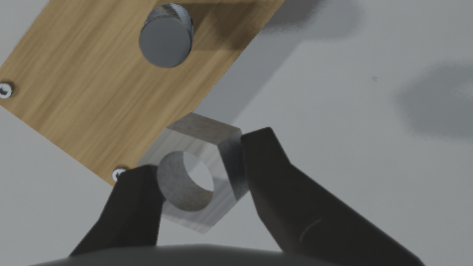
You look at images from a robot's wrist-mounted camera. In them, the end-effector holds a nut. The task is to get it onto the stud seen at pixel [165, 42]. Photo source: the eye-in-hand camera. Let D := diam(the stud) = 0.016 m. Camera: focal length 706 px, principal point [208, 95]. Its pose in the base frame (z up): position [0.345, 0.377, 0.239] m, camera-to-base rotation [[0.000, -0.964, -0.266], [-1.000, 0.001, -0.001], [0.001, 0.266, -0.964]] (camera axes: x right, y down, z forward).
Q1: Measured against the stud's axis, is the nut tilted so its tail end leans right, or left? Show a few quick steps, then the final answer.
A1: Leading end at [209, 162]
10 mm back along its center line: [191, 176]
If it were straight, that would be at [209, 176]
The difference has a component of 17.9 px left
At about 3.88 px/mm, that's 17.9 / 3.88 = 4.6 mm
Its tail end leans asin(4.6 / 10) = 27° that way, so its leading end points right
Final answer: Left
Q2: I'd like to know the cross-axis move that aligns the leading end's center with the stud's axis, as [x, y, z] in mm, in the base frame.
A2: [29.1, 12.7, 0.0]
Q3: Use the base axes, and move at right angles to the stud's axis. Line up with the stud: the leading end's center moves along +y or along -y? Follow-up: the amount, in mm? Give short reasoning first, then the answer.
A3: Move right ≈ -15.8 mm, along [-0.11, -0.99, 0.00]
Move to the far side ≈ -27.6 mm, along [-0.99, 0.11, 0.00]
y: -15.8 × -0.99 + -27.6 × 0.11 = 12.6 mm
Final answer: +y, 12.6 mm
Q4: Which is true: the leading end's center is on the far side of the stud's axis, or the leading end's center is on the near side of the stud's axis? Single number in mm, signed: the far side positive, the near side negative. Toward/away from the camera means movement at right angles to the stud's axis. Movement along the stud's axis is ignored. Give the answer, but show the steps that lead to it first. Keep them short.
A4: Leading end at [209, 162], stud at [165, 42]
Gap along the axis ≈ 19.5 mm
Pushed straight on, it lands at [209, 139]
Its miss has a component of 91.2 px to the far side
Scale that way ≈ 3.31 px/mm
Offset = 91.2 / 3.31 = 27.6 mm
Final answer: 27.6
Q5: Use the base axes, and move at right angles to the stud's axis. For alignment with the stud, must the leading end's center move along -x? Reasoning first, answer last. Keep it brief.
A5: Move right ≈ -15.8 mm, along [-0.11, -0.99, 0.00]
Move to the far side ≈ -27.6 mm, along [-0.99, 0.11, 0.00]
x: -15.8 × -0.11 + -27.6 × -0.99 = 29.1 mm
Final answer: No
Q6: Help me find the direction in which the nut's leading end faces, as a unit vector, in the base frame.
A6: [0.04, -0.47, -0.88]
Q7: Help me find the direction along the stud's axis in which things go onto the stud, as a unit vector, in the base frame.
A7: [0.00, 0.00, -1.00]
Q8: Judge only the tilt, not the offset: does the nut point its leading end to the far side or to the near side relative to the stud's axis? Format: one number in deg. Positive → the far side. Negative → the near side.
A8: -6
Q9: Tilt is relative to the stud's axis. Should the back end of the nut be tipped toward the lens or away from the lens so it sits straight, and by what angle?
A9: Toward the lens, 6°
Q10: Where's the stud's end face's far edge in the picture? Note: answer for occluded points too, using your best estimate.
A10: [162, 67]
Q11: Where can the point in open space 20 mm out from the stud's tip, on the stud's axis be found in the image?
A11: [160, 57]
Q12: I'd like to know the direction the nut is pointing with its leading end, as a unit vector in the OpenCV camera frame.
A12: [0.47, -0.28, 0.84]
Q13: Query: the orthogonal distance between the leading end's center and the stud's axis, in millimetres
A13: 31.8 mm
